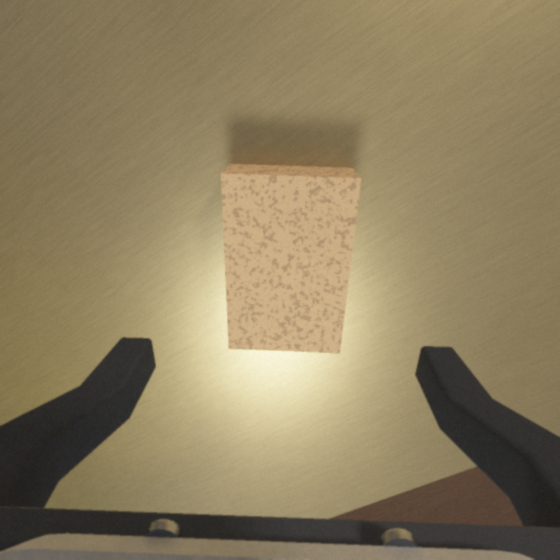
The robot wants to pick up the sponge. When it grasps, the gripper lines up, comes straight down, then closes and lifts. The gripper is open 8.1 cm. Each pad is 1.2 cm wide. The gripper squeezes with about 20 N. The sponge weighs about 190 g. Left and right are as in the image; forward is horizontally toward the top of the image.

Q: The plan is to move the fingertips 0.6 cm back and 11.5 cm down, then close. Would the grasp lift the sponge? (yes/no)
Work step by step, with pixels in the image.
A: Open fingertips: (220, 243) and (356, 246)
Their height above the table: 1.4 cm
Way in: clear.
The fingers overlap it by 1.6 cm from their tips.
Width at the pads: 7.0 cm
Once gripped, the pads press on it head-on.
Weight: about 190 g
Center of mass: (287, 262), 1.1 cm horizontally from the middle of where it's gripped
The pads can hold that.
Answer: yes
